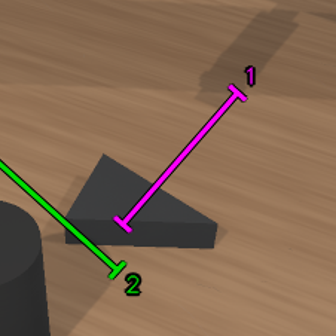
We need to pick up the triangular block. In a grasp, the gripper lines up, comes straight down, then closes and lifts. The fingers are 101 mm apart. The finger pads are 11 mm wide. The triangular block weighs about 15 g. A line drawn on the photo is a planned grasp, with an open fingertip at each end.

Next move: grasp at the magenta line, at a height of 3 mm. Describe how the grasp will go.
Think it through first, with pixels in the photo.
Open fingertips: (122, 224) and (237, 92)
Way in: a finger hits the triangular block at (125, 221).
Answer: A finger hits the triangular block on the way in.
